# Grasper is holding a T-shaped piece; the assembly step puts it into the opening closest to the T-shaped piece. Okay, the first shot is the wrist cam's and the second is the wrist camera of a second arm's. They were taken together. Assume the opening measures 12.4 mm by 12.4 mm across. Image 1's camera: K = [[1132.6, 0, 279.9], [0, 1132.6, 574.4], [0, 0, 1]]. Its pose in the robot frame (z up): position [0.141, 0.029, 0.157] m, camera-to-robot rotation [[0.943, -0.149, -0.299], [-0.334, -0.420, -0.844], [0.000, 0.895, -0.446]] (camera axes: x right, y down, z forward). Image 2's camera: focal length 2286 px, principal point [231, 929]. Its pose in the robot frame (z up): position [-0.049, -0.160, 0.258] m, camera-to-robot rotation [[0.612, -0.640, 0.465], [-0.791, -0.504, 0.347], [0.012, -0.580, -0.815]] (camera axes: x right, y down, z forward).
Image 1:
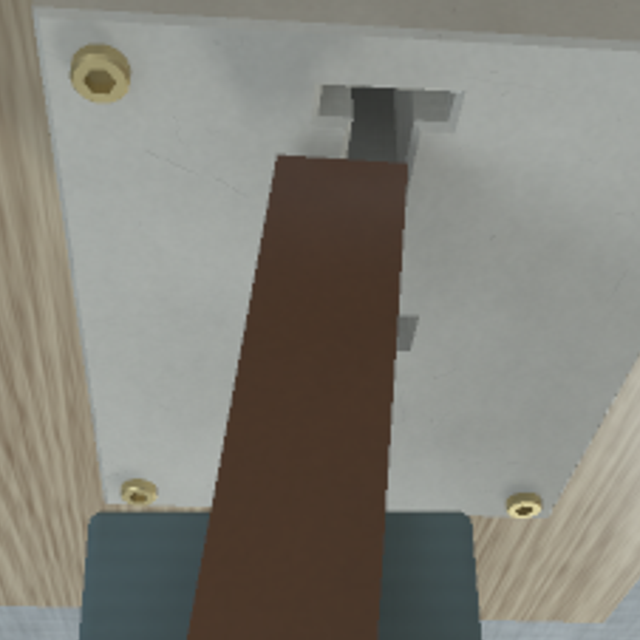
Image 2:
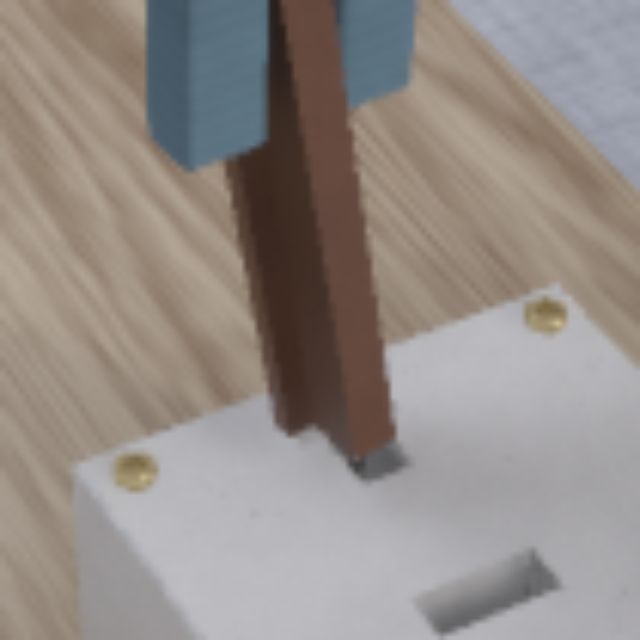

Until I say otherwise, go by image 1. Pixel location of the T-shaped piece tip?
[339, 213]
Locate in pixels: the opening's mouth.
[379, 146]
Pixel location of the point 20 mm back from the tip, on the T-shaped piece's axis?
[322, 354]
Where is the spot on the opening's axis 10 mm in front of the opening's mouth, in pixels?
[383, 224]
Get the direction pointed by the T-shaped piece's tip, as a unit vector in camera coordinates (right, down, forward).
[0.11, -0.80, 0.59]
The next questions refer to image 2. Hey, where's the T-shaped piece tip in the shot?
[347, 427]
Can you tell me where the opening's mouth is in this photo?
[358, 438]
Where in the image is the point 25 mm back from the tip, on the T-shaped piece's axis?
[316, 238]
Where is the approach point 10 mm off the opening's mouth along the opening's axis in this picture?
[363, 372]
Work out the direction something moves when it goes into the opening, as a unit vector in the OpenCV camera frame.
[-0.01, 0.58, 0.81]
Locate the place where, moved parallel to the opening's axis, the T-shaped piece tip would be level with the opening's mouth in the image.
[344, 465]
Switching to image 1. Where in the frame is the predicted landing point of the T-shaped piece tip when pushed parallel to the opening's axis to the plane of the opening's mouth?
[337, 169]
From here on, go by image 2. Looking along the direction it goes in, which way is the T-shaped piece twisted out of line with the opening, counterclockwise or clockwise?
It's twisted 4° counterclockwise out of line.
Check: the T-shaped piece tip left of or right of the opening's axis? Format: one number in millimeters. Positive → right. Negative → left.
-1.4
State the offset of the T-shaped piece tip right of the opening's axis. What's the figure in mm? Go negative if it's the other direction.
-1.4
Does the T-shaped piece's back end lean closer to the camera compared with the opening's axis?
no
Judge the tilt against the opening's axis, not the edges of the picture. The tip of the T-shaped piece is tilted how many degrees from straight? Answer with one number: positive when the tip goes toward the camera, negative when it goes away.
+5°
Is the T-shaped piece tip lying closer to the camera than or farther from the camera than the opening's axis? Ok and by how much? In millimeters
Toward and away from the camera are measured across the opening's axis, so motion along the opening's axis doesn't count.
4.6 mm closer
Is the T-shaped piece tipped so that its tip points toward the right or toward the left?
Its tip points toward the right.
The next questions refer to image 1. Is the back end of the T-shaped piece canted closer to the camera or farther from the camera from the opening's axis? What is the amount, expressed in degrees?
11° closer
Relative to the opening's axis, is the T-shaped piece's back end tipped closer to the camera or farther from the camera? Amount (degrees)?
11° closer
